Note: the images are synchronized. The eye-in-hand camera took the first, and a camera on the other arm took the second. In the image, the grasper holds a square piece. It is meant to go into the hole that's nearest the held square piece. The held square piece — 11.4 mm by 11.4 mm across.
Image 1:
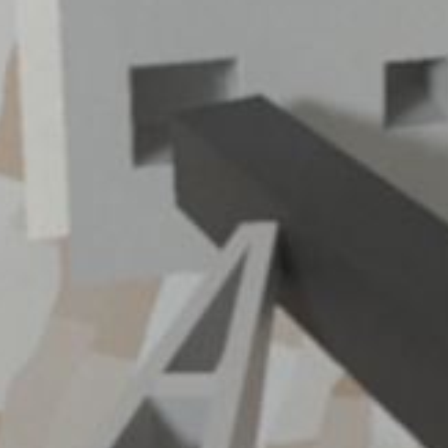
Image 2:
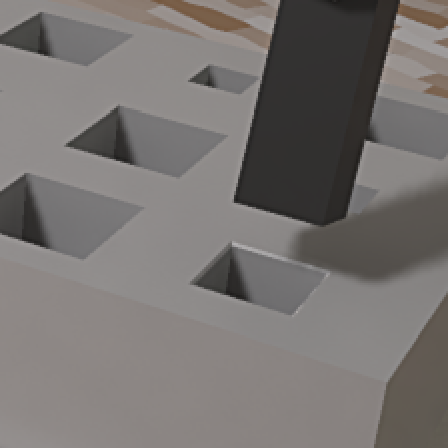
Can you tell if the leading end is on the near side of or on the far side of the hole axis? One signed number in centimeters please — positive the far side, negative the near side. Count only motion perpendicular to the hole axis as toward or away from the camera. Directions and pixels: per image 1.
0.2
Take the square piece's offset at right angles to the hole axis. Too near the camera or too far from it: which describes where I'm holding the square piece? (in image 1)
Too far from it.
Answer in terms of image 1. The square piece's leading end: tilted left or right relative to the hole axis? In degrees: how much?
17° left
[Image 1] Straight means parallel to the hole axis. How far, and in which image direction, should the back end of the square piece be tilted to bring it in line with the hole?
17° to the left
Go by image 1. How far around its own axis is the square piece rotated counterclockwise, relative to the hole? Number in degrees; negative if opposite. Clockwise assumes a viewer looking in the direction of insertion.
1
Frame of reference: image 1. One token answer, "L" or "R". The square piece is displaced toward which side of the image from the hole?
R
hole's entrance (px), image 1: [186, 113]
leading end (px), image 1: [218, 148]
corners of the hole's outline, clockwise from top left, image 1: [130, 68], [238, 59], [240, 158], [134, 169]
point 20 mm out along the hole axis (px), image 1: [200, 177]
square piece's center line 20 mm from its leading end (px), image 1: [291, 209]
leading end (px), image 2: [290, 210]
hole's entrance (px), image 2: [261, 277]
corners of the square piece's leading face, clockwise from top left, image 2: [232, 202], [260, 194], [346, 217], [322, 226]
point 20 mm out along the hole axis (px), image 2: [283, 130]
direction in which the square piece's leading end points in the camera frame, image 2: [-0.20, 0.95, 0.22]
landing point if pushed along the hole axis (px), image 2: [280, 271]
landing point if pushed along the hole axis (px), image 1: [211, 122]
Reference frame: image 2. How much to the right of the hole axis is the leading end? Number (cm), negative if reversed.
0.2
